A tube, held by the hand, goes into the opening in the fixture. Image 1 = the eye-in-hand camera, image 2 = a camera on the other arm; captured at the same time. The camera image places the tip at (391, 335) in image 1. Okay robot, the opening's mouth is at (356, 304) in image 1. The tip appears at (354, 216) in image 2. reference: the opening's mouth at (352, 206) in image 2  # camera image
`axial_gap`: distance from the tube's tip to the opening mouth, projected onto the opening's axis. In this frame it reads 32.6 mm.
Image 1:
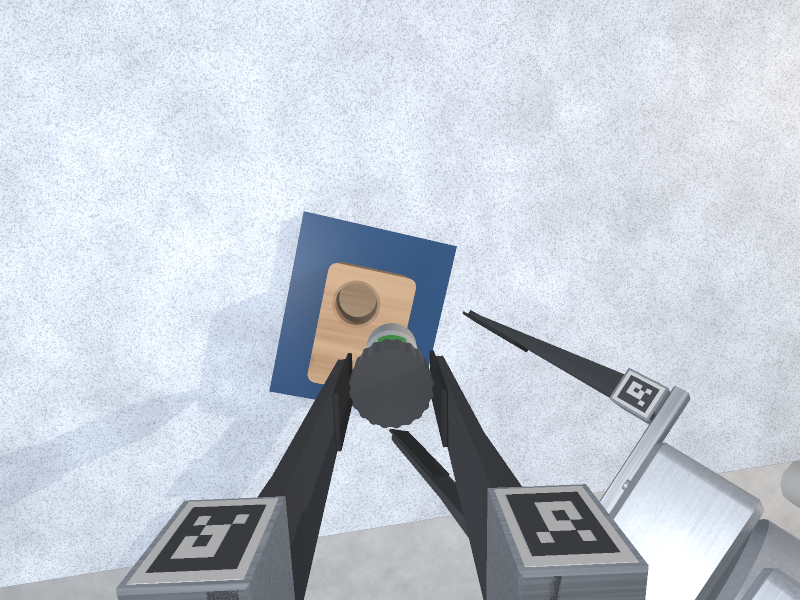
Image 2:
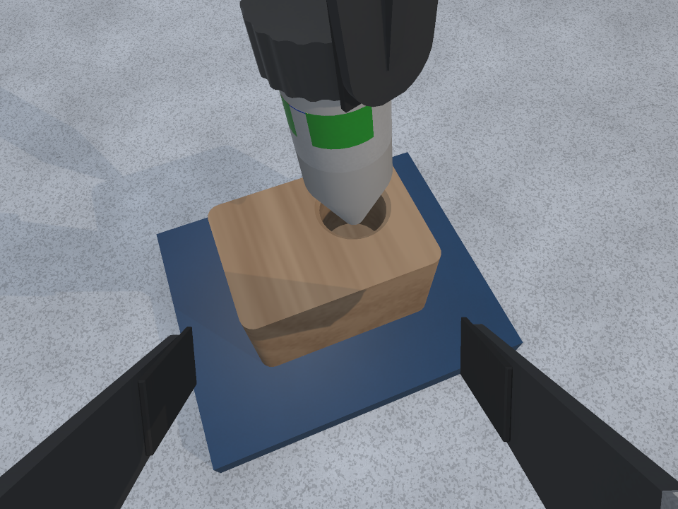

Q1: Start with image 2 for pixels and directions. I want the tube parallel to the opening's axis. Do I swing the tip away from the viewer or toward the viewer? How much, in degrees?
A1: away, 1°
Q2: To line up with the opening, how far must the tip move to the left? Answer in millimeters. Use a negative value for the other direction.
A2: 0
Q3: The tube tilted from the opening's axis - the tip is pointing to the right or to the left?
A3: right
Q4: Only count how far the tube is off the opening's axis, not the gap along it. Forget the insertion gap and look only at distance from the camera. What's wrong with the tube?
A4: Too close to the camera.
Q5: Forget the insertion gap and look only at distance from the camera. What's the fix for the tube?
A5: Move it away from the camera.
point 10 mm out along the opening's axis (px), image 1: (355, 306)
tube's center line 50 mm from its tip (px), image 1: (391, 363)
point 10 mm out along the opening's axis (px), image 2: (352, 192)
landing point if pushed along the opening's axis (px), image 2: (353, 261)
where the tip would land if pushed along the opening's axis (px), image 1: (388, 325)
